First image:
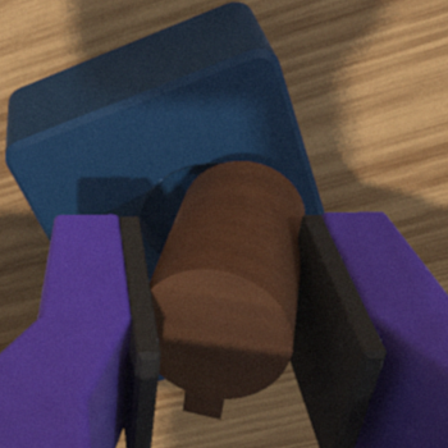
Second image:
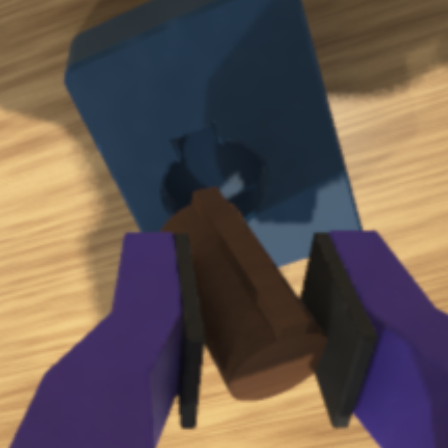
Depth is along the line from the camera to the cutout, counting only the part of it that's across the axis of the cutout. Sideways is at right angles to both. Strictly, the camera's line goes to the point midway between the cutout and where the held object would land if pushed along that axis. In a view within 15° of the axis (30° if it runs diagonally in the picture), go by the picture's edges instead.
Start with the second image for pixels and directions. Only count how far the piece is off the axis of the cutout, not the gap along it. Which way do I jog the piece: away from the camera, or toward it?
toward
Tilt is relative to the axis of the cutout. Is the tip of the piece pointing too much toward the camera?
Yes
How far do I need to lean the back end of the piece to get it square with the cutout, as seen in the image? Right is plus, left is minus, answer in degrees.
-16°
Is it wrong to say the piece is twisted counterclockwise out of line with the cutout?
Yes
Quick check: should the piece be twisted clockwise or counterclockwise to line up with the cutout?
counterclockwise
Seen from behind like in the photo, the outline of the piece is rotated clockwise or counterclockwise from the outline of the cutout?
clockwise
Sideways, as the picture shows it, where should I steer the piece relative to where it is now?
Further right
